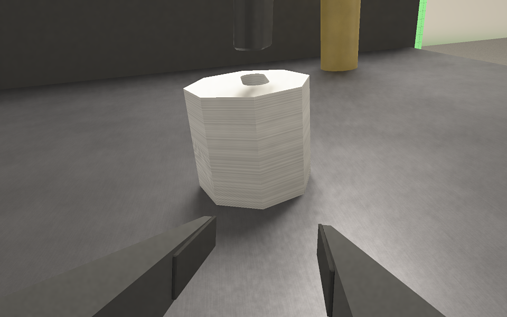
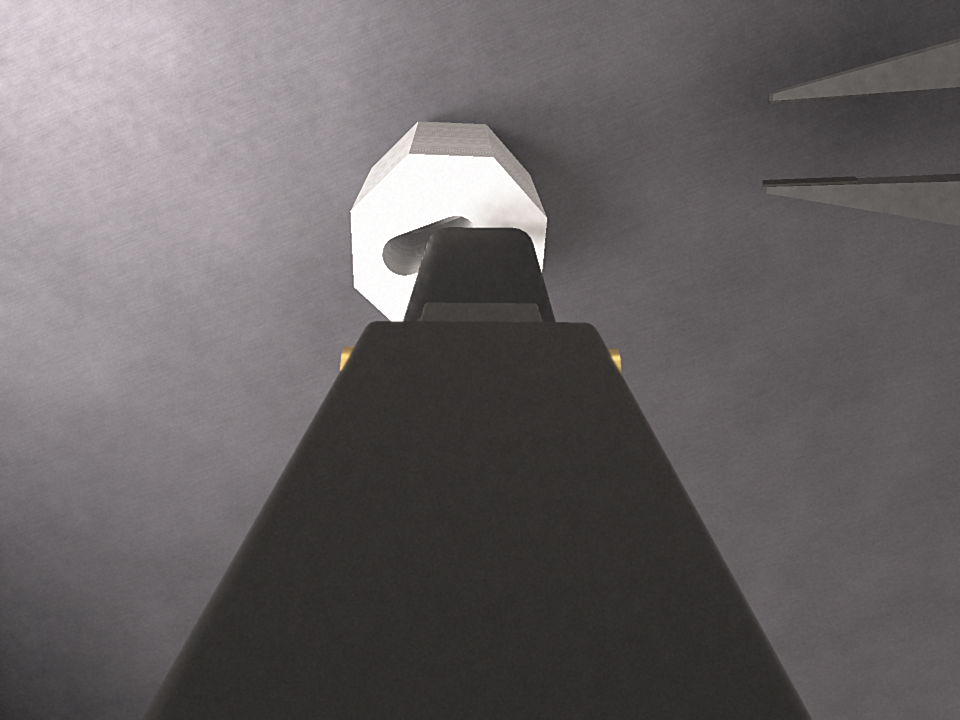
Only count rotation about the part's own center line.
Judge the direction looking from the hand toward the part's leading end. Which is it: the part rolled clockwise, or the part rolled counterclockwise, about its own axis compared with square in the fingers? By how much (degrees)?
0°
